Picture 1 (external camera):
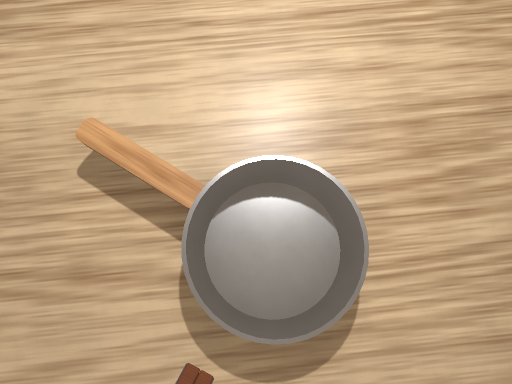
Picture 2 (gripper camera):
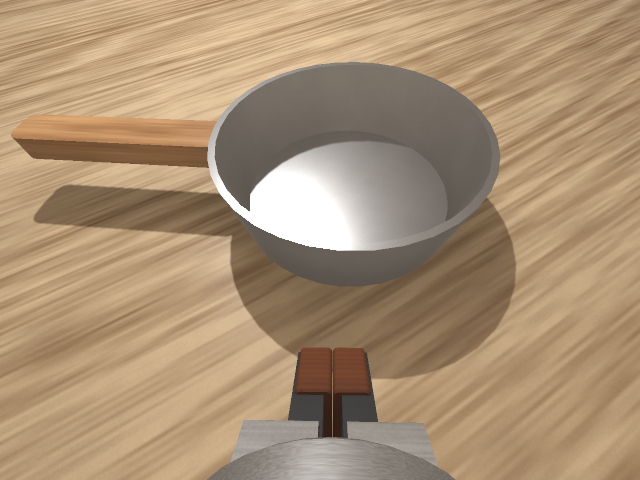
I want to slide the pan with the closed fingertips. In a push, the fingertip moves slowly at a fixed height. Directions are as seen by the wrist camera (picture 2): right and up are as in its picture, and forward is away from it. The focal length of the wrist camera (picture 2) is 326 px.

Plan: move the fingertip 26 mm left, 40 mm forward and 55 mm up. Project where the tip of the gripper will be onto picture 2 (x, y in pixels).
(274, 226)

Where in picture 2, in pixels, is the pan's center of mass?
(333, 175)

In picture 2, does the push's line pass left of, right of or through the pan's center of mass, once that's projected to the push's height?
Left of it

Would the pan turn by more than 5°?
Yes.
